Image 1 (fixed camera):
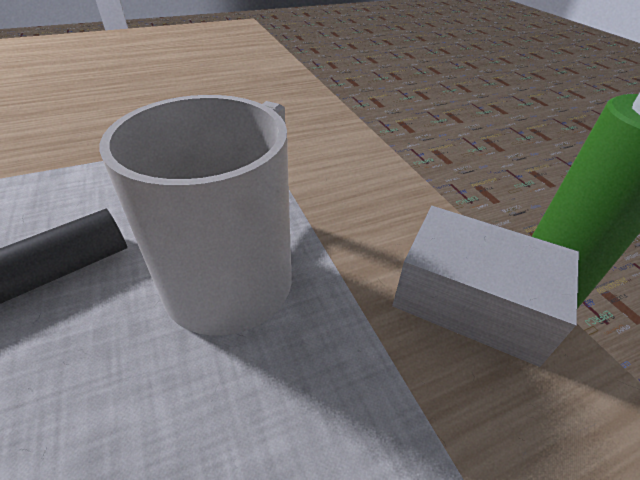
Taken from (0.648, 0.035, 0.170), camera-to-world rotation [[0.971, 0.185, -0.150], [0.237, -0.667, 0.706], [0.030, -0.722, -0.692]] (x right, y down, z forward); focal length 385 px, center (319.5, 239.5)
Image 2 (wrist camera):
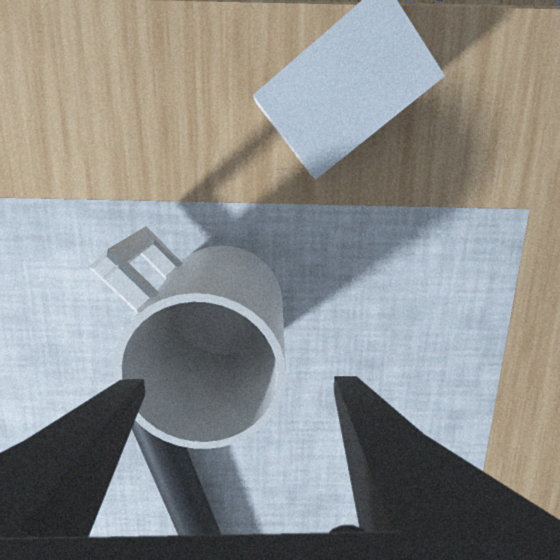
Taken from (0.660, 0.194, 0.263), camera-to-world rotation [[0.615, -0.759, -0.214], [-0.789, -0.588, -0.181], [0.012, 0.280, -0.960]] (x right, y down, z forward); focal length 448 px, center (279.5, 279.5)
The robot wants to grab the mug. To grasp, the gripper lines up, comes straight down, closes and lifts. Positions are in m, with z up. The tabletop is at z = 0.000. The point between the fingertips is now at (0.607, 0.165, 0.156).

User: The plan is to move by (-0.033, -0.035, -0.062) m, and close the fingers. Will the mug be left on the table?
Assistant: Yes
